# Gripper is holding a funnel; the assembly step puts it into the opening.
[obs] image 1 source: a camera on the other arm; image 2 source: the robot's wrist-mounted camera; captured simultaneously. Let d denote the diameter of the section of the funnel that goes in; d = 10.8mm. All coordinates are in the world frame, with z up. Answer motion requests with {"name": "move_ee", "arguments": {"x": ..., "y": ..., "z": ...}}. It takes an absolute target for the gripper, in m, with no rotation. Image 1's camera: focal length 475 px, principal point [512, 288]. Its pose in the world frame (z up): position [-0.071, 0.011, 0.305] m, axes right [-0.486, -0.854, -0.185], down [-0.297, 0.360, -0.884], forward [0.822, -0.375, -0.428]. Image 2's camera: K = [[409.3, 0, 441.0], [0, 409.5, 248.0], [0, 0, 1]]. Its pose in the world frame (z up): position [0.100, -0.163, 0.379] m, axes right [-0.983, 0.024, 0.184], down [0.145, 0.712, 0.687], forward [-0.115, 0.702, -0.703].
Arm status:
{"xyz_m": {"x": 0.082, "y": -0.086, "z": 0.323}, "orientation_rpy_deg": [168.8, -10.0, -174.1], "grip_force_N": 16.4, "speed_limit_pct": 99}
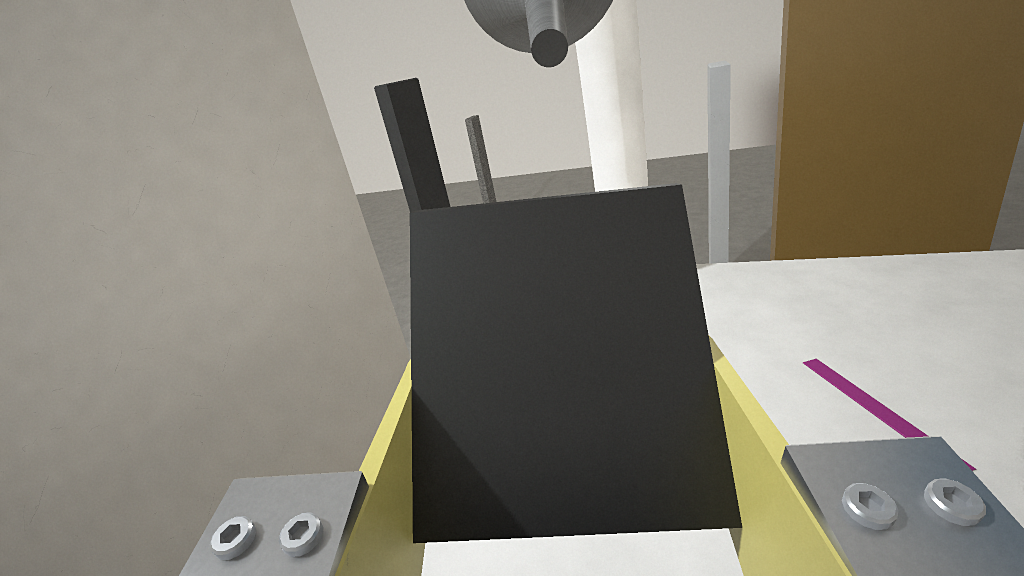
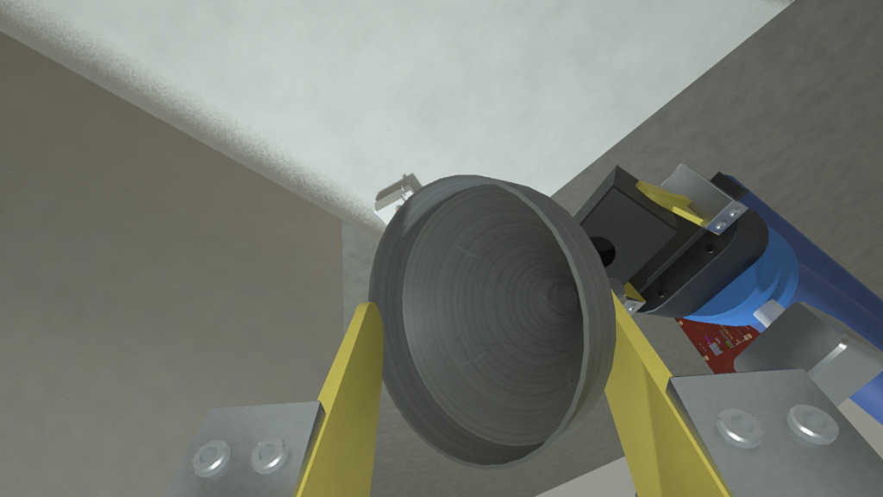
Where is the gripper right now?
{"x": 0.082, "y": -0.086, "z": 0.323}

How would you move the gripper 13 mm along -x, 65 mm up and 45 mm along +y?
{"name": "move_ee", "arguments": {"x": 0.069, "y": -0.041, "z": 0.388}}

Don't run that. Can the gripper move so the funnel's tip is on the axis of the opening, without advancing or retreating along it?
{"name": "move_ee", "arguments": {"x": 0.088, "y": -0.082, "z": 0.321}}
